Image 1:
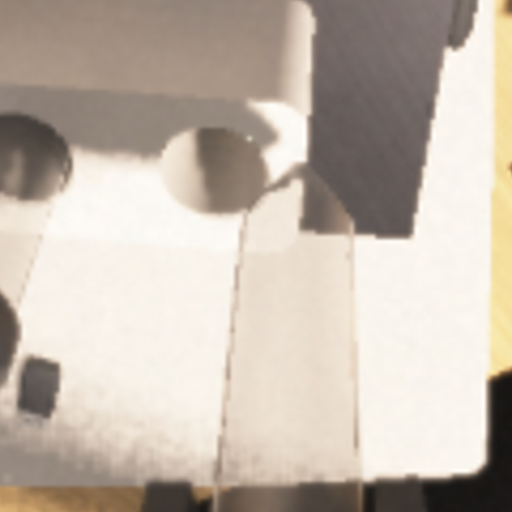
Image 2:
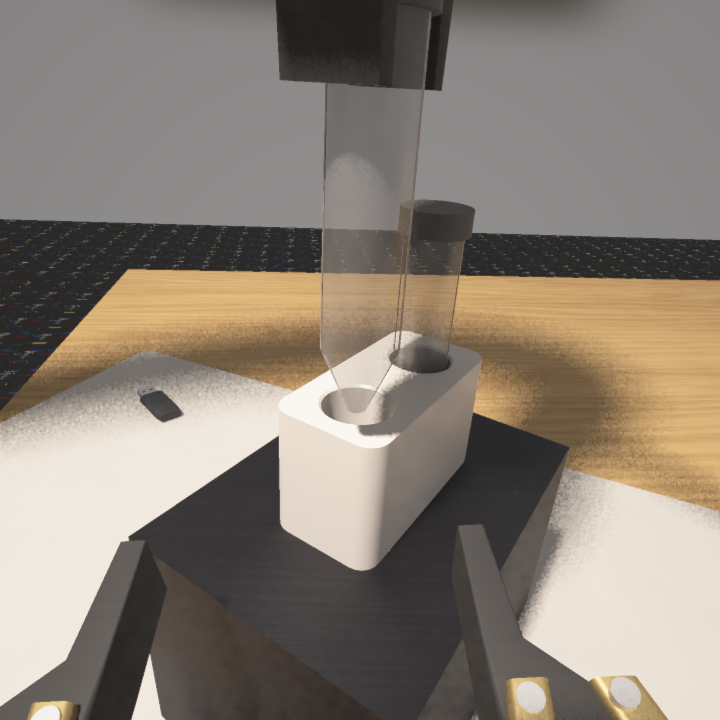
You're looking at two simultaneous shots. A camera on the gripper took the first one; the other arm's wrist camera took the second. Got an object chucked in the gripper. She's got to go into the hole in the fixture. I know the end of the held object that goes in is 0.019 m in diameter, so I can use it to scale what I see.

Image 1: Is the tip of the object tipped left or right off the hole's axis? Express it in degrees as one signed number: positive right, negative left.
0
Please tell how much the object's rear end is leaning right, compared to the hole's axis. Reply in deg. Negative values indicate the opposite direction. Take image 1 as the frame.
0
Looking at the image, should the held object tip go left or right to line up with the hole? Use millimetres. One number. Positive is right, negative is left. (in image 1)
-15.9
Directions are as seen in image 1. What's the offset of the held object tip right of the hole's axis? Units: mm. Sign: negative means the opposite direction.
15.9
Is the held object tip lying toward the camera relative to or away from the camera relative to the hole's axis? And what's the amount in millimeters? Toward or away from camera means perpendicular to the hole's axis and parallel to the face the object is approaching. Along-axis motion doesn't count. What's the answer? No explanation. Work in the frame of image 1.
Toward, 11.0 mm
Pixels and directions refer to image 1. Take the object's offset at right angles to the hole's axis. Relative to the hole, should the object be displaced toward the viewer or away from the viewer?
Away from the viewer
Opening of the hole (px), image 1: (213, 176)
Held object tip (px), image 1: (299, 171)
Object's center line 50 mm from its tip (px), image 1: (291, 383)
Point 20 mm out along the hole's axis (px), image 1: (201, 243)
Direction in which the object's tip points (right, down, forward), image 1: [-0.04, -0.60, 0.80]
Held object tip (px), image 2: (356, 408)
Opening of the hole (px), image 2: (357, 403)
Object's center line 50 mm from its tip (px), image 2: (367, 206)
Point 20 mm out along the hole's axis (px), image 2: (361, 341)
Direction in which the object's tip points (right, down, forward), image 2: [-0.05, 0.89, 0.45]
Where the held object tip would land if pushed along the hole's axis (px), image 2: (354, 441)
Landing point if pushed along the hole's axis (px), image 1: (301, 139)
